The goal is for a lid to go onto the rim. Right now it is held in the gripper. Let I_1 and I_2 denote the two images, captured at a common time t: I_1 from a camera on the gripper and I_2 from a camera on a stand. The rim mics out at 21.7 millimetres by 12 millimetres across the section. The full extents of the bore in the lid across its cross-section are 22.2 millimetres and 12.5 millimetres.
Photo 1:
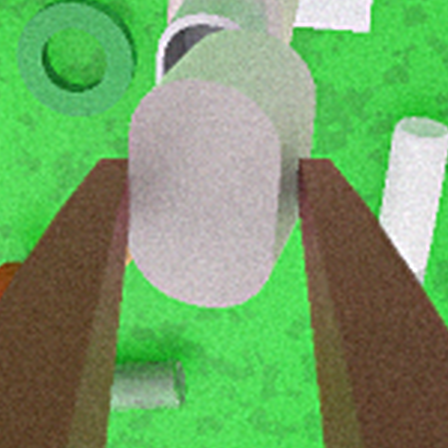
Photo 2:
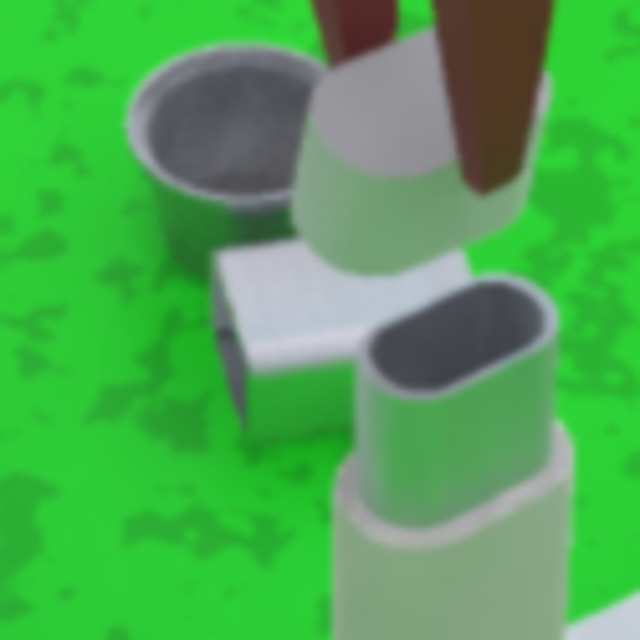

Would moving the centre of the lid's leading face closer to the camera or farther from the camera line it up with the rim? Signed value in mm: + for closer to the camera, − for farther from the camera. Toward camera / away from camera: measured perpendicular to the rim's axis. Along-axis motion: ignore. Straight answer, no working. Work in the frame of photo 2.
4.2
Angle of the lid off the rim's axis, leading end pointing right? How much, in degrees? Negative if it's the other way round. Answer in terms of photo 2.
-7
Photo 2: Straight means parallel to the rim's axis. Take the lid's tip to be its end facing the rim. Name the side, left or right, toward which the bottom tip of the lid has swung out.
left
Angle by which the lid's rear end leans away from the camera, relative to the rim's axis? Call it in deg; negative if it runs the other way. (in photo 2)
-6
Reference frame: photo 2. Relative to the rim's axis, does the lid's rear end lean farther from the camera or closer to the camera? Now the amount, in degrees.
6 degrees closer
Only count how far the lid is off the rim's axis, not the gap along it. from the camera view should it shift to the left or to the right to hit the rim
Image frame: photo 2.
to the right
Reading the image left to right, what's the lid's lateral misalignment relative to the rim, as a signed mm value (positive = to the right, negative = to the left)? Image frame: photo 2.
-5.2 mm
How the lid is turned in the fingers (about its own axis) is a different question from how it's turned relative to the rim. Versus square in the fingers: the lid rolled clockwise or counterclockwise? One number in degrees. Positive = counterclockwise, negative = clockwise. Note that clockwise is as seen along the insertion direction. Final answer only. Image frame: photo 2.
-3
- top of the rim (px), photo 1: (204, 98)
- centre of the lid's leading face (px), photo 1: (244, 136)
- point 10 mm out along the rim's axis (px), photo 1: (192, 128)
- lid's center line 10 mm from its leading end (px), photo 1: (217, 175)
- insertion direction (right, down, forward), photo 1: [0.13, -0.34, 0.93]
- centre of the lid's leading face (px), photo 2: (409, 200)
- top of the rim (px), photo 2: (457, 336)
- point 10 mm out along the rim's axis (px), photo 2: (459, 264)
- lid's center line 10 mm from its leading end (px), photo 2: (423, 135)
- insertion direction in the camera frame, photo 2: [0.03, 0.76, 0.65]
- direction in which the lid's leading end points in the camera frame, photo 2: [-0.08, 0.67, 0.73]
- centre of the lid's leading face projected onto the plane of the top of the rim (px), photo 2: (406, 305)
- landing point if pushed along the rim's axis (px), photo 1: (257, 90)
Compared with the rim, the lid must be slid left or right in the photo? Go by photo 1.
Left
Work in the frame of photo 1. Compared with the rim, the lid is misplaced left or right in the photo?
Right
